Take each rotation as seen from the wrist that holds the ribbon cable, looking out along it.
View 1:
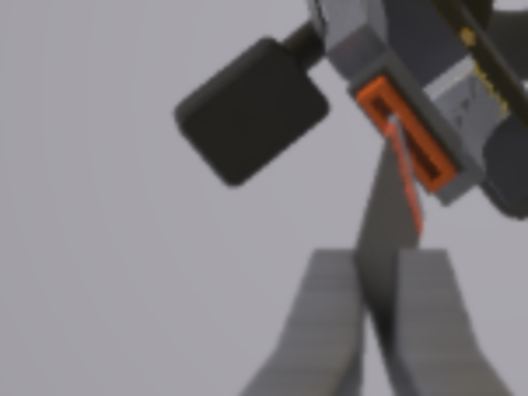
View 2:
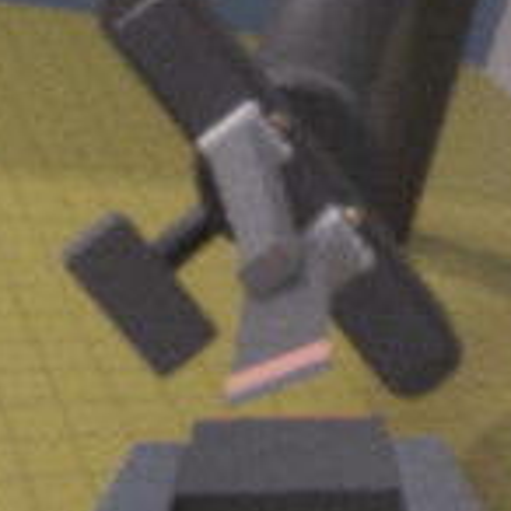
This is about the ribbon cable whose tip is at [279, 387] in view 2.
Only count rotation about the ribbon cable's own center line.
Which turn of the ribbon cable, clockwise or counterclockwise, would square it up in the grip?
clockwise
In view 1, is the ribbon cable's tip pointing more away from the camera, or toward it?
away
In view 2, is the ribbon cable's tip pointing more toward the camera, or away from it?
toward
